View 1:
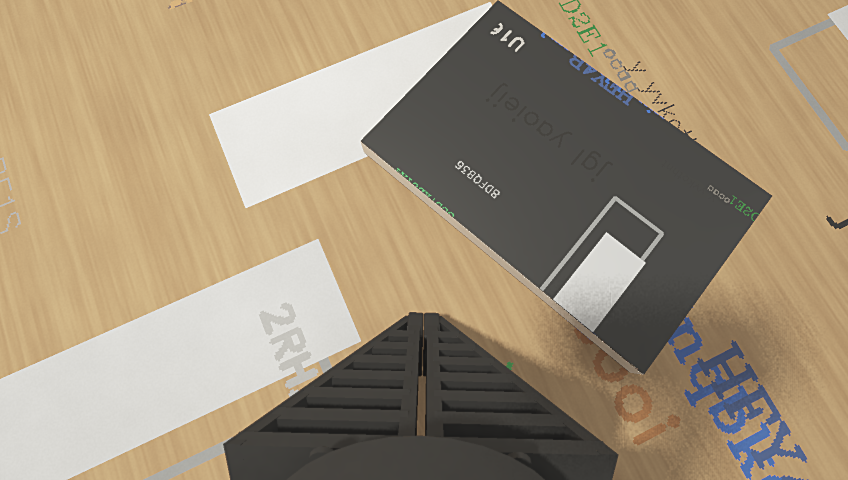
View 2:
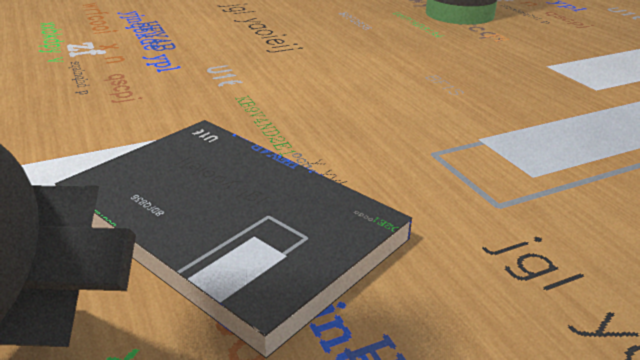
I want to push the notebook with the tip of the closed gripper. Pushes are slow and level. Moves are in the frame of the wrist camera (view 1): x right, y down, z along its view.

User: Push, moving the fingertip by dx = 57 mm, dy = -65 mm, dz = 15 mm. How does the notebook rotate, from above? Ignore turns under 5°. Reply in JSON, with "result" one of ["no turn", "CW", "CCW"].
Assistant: {"result": "no turn"}

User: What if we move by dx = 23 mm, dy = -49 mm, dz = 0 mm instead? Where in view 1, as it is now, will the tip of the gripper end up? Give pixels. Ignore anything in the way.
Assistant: (490, 190)

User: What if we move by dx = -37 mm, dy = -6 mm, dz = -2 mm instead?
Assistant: (315, 314)

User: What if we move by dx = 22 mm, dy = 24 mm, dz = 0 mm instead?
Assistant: (486, 399)
